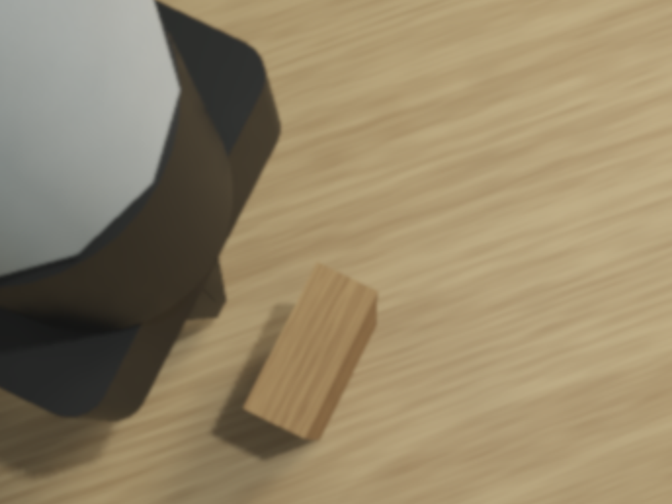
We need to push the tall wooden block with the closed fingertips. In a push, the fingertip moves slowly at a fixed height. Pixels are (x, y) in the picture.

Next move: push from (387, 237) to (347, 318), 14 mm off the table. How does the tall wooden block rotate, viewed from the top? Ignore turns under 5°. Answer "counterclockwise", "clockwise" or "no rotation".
no rotation
